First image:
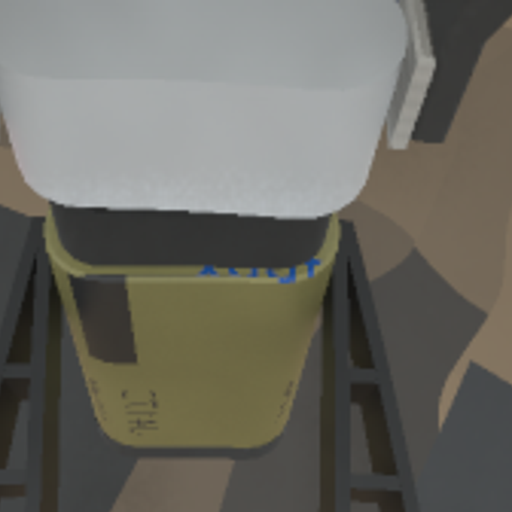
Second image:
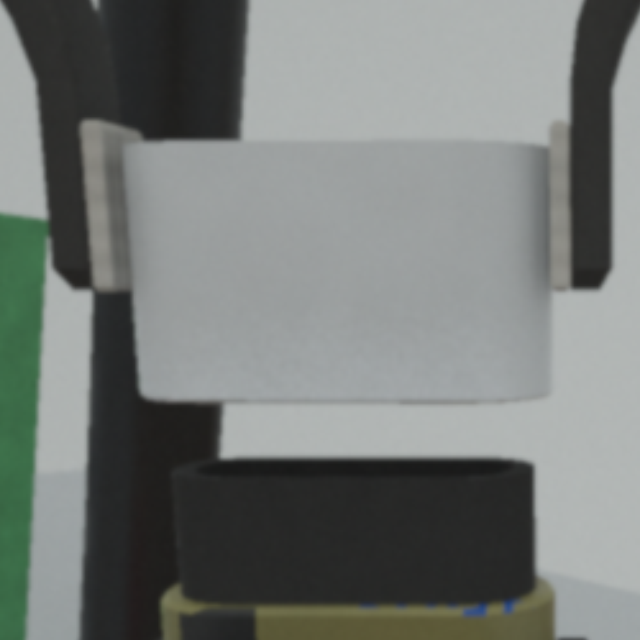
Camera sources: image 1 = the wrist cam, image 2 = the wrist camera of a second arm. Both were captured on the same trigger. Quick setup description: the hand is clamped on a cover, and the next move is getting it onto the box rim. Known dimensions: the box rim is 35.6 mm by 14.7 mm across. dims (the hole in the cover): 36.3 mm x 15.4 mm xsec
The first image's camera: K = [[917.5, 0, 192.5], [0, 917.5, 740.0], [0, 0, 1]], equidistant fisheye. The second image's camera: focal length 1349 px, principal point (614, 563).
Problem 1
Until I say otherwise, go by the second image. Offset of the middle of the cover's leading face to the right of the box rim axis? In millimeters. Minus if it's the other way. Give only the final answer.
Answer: -0.2
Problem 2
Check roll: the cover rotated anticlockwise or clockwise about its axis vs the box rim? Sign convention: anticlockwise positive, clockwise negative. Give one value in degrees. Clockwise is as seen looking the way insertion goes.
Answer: -3
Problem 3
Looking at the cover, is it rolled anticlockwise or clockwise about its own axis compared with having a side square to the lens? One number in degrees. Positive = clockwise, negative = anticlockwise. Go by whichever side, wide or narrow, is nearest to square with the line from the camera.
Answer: +14
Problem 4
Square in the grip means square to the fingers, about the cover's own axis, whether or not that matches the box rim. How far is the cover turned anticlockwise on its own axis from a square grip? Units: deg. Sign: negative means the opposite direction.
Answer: -4
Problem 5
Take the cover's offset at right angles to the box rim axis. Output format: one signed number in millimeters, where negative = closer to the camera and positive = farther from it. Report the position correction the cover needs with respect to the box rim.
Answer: 2.1
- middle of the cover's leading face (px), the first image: (192, 147)
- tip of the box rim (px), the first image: (191, 169)
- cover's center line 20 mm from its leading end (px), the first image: (192, 30)
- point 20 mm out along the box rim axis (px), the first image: (191, 64)
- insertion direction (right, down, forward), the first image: [0.00, 0.00, 1.00]
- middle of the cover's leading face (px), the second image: (350, 393)
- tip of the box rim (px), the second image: (355, 467)
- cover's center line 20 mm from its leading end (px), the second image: (341, 179)
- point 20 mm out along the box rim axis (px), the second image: (347, 261)
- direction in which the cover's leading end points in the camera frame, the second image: [0.00, 0.98, 0.22]
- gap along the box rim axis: 7.5 mm
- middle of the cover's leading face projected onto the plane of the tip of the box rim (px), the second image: (353, 470)
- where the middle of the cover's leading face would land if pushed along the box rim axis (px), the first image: (192, 183)
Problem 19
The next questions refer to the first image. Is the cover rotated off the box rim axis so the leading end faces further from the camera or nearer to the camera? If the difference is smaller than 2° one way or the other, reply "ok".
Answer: ok
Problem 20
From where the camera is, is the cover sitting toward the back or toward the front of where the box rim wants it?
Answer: front
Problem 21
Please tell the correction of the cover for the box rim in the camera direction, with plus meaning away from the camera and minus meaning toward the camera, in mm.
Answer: +2.1 mm
